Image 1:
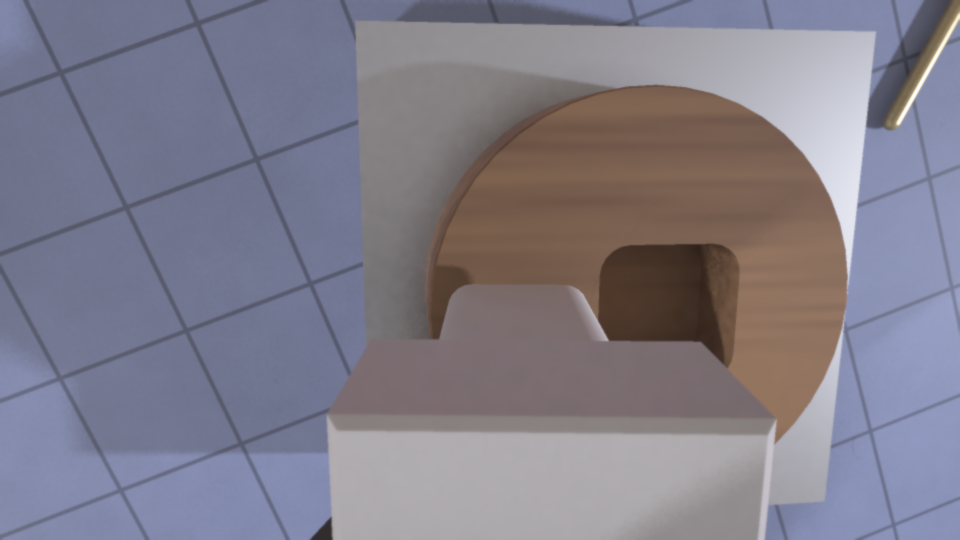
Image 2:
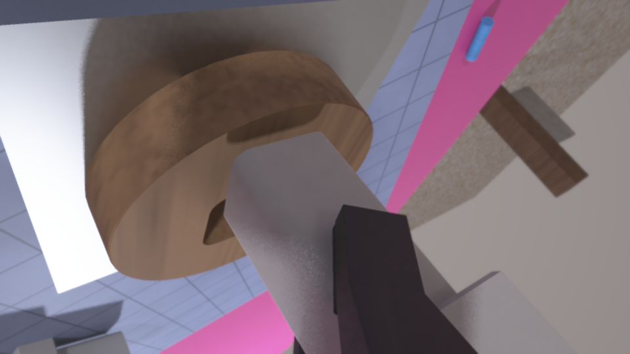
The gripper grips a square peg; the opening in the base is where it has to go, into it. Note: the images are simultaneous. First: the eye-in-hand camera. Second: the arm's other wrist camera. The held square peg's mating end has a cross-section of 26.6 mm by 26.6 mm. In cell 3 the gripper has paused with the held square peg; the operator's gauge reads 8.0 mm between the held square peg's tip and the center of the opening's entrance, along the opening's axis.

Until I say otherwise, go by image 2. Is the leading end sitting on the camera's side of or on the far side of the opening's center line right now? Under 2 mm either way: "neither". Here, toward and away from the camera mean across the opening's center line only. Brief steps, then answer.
Image 2: leading end at [274, 177], opening at [248, 212]
Image 1: leading end at [517, 351], opening at [668, 315]
Let g be the gap along the axis, d the offset away from image 2's camera, and s the offset to the right in image 2
s ≈ 11.4 mm
In image 2 it looks -4.8 mm out along the axis: 0.93 g + 0.38 d - 0.02 s = -4.8
In image 1 it looks 21.8 mm across the axis (down is positive): -0.87 d - 0.5 s = 21.8
Solving: g = 8.0 mm, d = -31.6 mm
=> Camera's side
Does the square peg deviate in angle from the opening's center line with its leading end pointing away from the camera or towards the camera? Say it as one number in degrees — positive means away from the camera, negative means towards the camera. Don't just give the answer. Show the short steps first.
If it were straight, the square peg would be seen about 65° from end-on
It's seen about 58° from end-on
Its rear end leans 65 - 58 = 7° towards the camera, so its leading end points away from the camera
=> 7
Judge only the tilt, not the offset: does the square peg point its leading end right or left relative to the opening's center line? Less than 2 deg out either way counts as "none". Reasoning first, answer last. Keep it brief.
Leading end at [274, 177]
20 mm back along its center line: [315, 235]
If it were straight, that would be at [313, 241]
The difference has a component of 4.0 px right
At about 4.18 px/mm, that's 4.0 / 4.18 = 1.0 mm
Its rear end leans asin(1.0 / 20) = 3° that way, so its leading end points left
=> Left
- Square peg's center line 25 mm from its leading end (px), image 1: [522, 402]
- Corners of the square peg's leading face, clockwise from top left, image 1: [448, 284], [588, 284], [583, 416], [449, 414]
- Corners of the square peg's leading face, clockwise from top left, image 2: [233, 152], [328, 128], [304, 195], [222, 223]
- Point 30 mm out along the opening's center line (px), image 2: [293, 292]
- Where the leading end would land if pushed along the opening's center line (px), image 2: [259, 153]
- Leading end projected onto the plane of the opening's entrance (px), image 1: [510, 339]
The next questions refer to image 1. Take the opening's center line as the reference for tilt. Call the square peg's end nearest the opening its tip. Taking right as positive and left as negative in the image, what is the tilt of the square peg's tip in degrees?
8°
